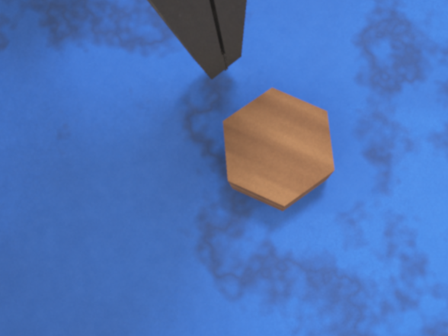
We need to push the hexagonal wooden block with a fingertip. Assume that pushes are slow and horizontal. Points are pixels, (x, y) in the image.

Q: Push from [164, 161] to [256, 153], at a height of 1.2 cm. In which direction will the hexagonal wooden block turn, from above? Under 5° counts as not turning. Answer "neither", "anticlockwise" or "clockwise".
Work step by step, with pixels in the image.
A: In the image, it goes mostly right.
The center of mass is at [277, 151].
The push's line passes through the center of mass.
Pushing right, through the center of mass, slides it with almost no turn.
Answer: neither
